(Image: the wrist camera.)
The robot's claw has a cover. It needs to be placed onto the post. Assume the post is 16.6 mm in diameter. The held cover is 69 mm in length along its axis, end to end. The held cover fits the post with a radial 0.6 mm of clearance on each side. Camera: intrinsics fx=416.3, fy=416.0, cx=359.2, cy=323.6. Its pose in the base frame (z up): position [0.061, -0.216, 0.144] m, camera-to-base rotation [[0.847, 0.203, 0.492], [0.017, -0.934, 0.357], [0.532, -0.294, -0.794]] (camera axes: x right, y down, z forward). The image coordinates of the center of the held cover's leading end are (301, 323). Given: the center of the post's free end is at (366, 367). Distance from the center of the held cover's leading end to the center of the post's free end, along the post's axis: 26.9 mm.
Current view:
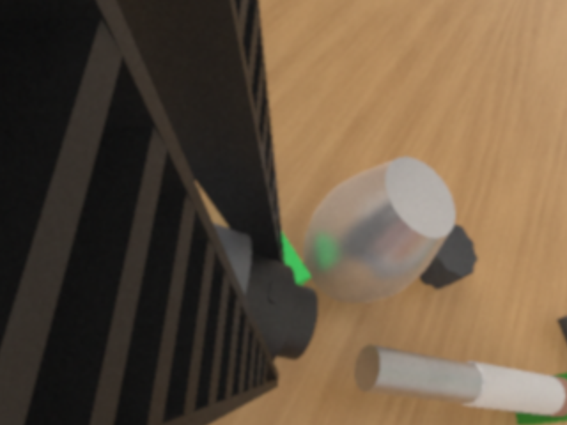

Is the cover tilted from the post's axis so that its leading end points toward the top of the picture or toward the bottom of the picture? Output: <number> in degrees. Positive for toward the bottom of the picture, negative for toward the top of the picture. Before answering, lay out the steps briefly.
Leading end at (301, 323)
10 mm back along its center line: (271, 316)
If it were straight, that would be at (271, 318)
The difference has a component of 1.7 px toward the top of the picture
At about 3.27 px/mm, that's 1.7 / 3.27 = 0.5 mm
Its rear end leans asin(0.5 / 10) = 3° that way, so its leading end points toward the bottom of the picture
Answer: 3

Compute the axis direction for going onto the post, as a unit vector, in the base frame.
[1.00, 0.03, 0.00]

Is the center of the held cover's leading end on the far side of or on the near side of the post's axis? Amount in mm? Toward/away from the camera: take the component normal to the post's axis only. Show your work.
Leading end at (301, 323), post at (366, 367)
Gap along the axis ≈ 26.9 mm
Pushed straight on, it lands at (372, 337)
Its miss has a component of 0.5 px to the near side
Scale that way ≈ 1.53 px/mm
Offset = 0.5 / 1.53 = 0.3 mm
Answer: 0.3 mm to the near side

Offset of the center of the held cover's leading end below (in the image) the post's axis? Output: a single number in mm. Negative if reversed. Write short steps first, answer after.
Leading end at (301, 323), post at (366, 367)
Gap along the axis ≈ 26.9 mm
Pushed straight on, it lands at (372, 337)
Its miss has a component of 30.6 px toward the top of the picture
Scale that way ≈ 2.87 px/mm
Offset = 30.6 / 2.87 = 10.7 mm
Answer: -10.7

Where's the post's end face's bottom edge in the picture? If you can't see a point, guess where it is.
(362, 391)

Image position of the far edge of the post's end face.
(355, 365)

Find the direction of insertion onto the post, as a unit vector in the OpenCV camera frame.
[0.85, 0.18, 0.50]

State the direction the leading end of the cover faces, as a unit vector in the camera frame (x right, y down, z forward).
[0.85, 0.23, 0.48]

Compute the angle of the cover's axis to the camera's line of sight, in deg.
69

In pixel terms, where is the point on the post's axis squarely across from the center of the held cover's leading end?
(295, 357)

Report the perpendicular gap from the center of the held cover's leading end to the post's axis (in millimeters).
10.7
